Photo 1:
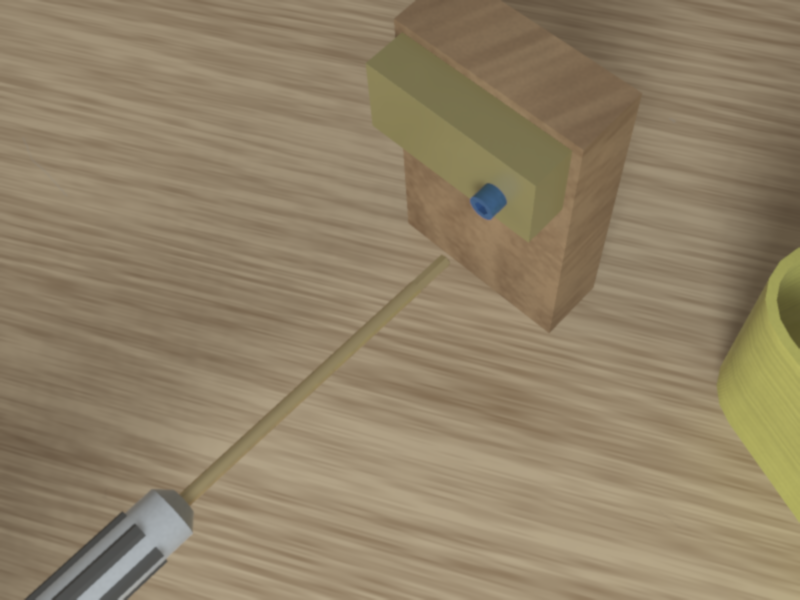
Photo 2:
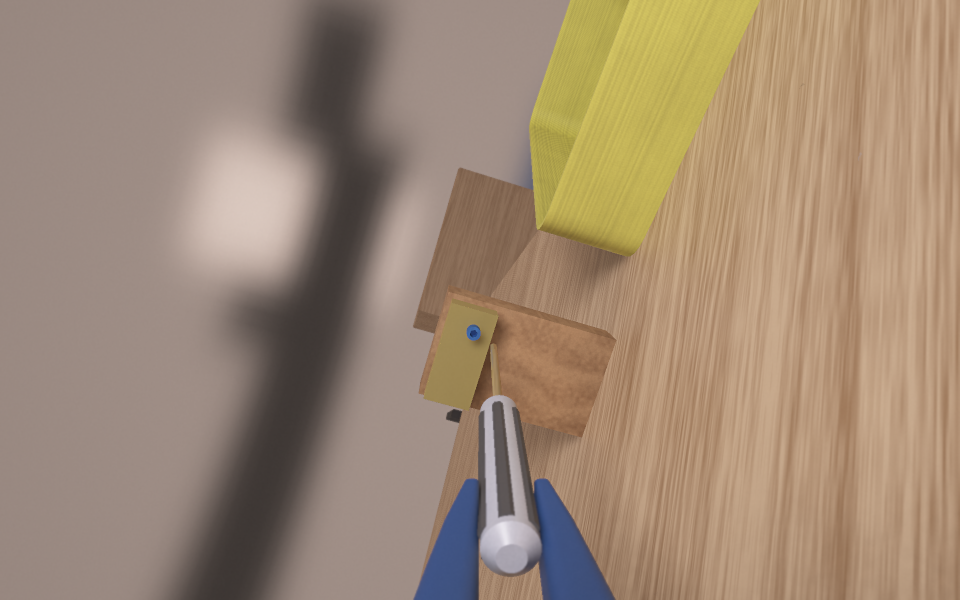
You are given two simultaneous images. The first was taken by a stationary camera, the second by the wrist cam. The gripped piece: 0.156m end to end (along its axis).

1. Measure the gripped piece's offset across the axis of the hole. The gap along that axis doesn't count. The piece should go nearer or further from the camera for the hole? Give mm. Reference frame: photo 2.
Nearer, 4.8 mm.
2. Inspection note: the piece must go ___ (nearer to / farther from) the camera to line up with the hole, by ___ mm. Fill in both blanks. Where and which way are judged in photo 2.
Nearer to, 4.8 mm
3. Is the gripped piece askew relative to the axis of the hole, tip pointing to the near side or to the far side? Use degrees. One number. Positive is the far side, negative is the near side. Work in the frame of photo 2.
1
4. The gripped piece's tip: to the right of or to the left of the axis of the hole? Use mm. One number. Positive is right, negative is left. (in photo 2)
7.8
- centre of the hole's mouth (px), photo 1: [481, 208]
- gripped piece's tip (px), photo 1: [445, 259]
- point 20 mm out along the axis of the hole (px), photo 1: [420, 266]
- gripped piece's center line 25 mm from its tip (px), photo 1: [368, 330]
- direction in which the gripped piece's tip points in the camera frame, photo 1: [0.69, -0.63, 0.35]
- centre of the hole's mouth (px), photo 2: [473, 333]
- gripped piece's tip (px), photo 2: [493, 346]
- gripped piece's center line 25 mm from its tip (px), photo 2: [494, 362]
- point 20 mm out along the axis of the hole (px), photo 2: [475, 345]
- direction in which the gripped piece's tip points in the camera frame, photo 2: [0.00, -0.18, 0.98]
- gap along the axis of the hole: 11.2 mm
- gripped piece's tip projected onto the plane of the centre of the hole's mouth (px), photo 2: [491, 340]
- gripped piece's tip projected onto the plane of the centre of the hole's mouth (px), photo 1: [478, 228]
